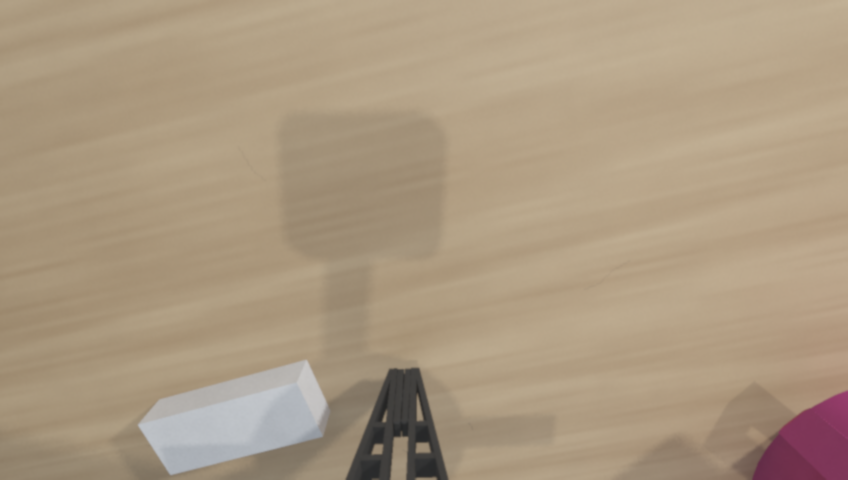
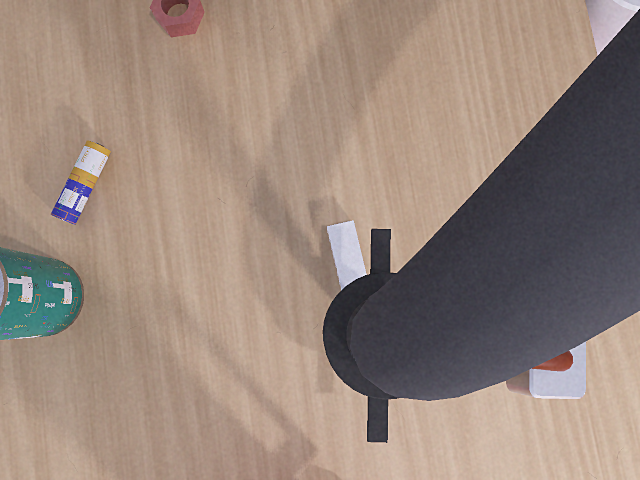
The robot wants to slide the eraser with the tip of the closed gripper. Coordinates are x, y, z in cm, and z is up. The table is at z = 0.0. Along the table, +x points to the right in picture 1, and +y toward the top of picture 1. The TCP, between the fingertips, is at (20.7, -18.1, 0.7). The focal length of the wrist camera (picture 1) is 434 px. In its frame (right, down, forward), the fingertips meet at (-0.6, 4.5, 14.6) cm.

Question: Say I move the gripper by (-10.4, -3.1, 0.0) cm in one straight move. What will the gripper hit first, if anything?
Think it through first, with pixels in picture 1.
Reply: Path of the gripper's tip: (404, 375) to (115, 448)
Height above the table: 0.7 cm to 0.7 cm
After 2.7 cm, a finger hits the eraser at (310, 412).
Answer: The eraser

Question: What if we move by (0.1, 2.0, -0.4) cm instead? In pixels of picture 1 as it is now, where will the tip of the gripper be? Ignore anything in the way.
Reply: (406, 317)
